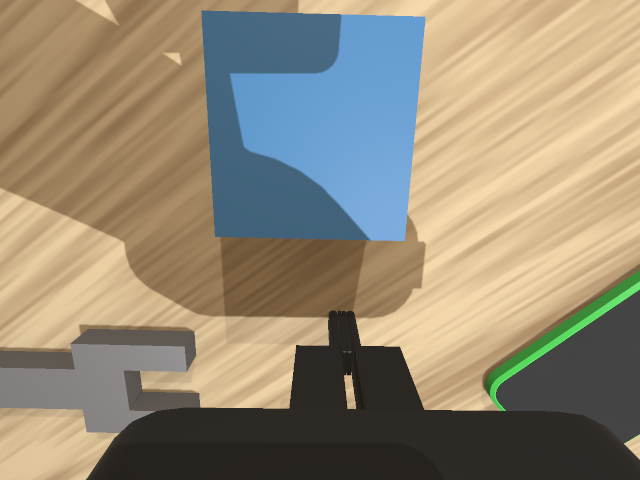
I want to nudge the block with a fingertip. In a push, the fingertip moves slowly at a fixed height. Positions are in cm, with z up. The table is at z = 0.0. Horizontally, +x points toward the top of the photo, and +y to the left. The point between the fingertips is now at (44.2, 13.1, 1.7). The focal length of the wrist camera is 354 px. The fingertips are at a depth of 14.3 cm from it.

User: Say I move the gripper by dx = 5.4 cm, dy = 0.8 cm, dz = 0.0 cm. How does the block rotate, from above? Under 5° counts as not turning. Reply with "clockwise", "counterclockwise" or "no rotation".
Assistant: no rotation

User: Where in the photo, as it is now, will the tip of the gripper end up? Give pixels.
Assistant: (322, 188)

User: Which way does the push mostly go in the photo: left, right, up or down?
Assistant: up

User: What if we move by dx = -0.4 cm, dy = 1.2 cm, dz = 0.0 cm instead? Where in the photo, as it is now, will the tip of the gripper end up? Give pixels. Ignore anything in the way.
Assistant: (312, 329)
